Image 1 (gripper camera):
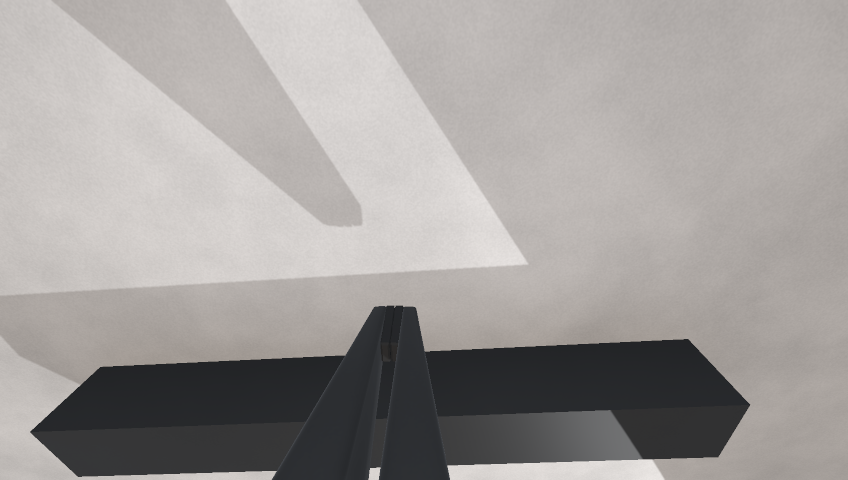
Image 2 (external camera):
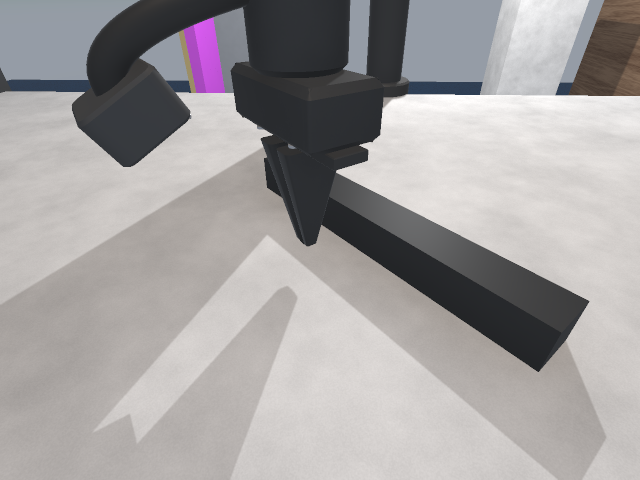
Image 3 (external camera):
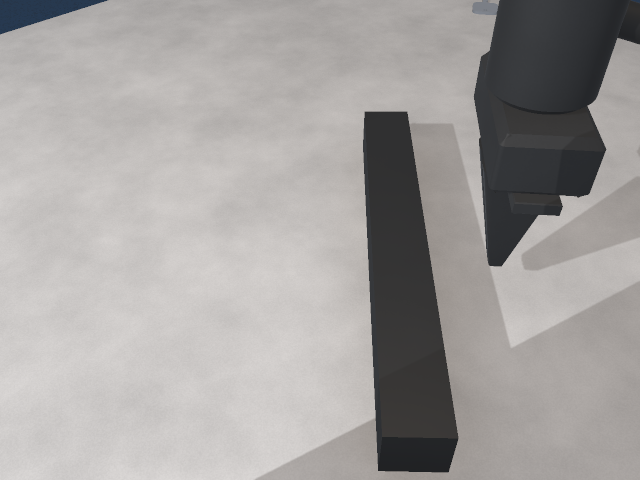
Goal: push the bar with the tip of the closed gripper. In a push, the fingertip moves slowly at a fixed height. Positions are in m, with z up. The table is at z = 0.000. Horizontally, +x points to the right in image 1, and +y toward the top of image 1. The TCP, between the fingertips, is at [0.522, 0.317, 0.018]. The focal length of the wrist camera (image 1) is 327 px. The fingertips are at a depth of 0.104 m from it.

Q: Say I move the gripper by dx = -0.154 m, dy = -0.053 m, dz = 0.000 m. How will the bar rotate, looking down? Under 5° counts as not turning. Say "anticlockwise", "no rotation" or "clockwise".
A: no rotation

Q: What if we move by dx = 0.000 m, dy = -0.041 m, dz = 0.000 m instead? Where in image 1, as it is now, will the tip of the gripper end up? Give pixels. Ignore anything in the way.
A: [400, 397]

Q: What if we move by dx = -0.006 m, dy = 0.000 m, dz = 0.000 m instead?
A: [377, 313]

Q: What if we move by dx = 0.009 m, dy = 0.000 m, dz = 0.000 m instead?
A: [424, 313]
